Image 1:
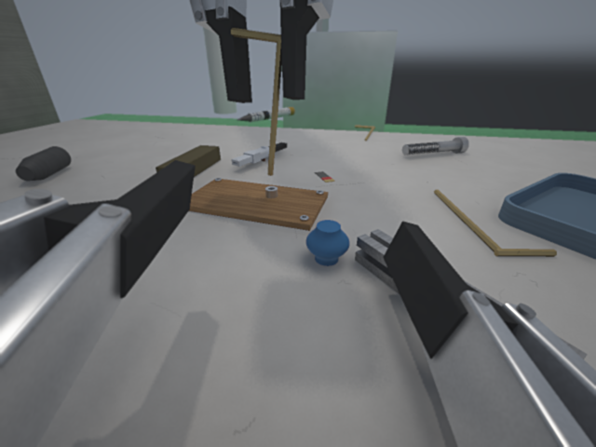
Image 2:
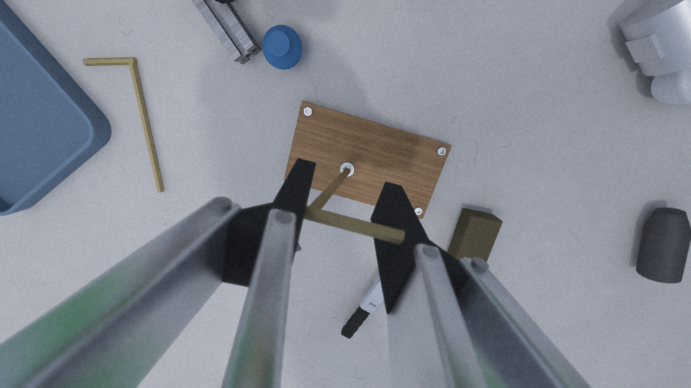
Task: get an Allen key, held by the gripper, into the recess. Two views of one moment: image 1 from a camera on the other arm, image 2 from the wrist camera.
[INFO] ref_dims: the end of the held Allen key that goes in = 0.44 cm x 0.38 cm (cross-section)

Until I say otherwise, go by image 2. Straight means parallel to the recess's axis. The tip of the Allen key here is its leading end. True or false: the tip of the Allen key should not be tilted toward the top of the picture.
False
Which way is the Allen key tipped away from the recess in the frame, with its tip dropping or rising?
dropping
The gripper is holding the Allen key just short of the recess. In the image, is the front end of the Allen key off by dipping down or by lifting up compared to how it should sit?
down
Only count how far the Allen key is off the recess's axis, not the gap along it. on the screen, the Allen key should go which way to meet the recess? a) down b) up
a
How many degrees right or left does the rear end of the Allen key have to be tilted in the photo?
6.9° right.
